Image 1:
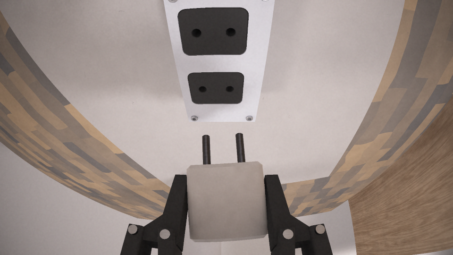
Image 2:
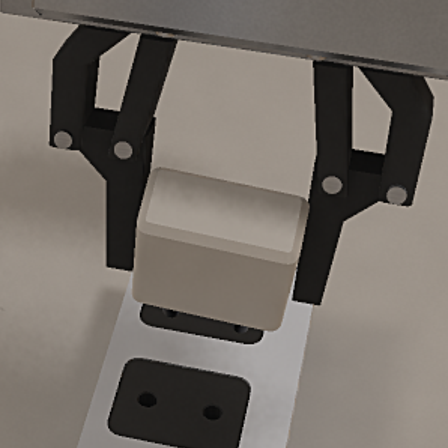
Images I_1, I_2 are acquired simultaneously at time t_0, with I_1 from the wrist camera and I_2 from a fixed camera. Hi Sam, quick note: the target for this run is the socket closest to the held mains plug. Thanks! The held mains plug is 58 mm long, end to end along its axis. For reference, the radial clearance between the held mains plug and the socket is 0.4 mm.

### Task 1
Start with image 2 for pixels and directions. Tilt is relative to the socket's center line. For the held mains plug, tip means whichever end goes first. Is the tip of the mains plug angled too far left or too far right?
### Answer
Too far left

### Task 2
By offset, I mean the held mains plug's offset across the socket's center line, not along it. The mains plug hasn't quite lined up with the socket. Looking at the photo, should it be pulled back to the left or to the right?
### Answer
It should be pulled back to the left.

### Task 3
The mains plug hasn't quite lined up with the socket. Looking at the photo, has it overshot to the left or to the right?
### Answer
It has overshot to the right.

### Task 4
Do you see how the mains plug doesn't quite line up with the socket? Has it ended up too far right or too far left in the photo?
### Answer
It's ended up too far right.

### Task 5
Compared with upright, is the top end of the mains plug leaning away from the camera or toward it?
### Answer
toward

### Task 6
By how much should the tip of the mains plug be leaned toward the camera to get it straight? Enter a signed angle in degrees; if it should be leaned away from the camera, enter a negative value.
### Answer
16°

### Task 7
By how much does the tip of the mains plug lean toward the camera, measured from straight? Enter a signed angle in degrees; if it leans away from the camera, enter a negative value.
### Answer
-16°
